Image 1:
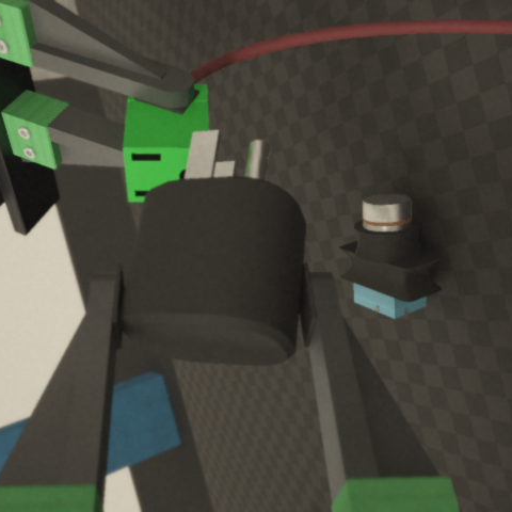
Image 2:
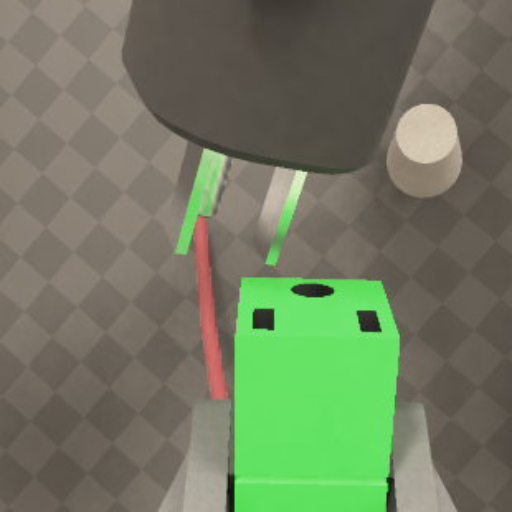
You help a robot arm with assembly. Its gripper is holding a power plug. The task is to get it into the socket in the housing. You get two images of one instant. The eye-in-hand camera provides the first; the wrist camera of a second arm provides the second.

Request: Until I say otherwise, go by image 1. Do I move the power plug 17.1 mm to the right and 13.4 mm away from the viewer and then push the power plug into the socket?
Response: Not yet. That move goes the wrong way. Swing the power plug's tail end 10 deg to the right and 16 deg toward the viewer, pivoting on its tip. Turn it 20 deg clockwise, as seen from its tail end. Move the power plug 17.1 mm to the left and 13.4 mm away from the viewer. Then push it straight in.
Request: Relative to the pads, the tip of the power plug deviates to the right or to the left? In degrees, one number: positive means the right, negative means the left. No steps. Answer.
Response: 9
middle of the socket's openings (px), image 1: x=167, y=176
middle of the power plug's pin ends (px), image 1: x=236, y=146
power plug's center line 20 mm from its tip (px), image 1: x=224, y=220
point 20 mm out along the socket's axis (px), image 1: x=165, y=234
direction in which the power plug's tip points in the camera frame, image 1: [0.14, -0.91, 0.40]
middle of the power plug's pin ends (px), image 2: x=210, y=231
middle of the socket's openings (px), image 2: x=314, y=305
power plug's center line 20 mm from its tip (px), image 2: x=250, y=93
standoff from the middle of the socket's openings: 4.6 mm
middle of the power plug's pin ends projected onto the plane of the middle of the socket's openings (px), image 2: x=210, y=263
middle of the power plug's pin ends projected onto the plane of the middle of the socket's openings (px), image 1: x=234, y=133
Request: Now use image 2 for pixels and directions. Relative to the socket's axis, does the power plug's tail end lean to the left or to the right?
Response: right
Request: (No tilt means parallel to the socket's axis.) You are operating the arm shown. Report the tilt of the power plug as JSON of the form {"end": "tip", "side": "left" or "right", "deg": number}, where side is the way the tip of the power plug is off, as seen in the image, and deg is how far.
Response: {"end": "tip", "side": "left", "deg": 16}
